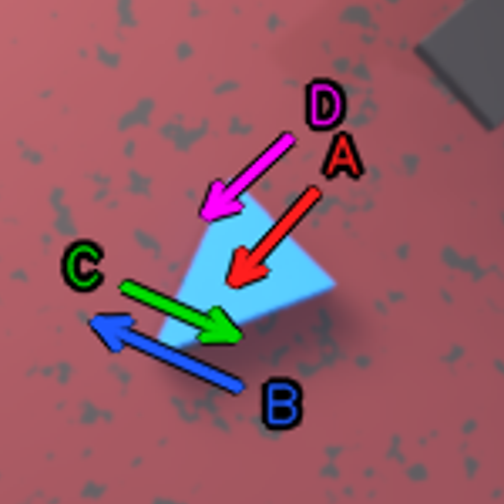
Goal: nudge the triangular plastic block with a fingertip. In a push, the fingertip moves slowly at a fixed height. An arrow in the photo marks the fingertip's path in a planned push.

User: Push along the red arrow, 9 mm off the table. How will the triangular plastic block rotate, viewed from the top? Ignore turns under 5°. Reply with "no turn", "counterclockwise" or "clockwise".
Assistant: no turn
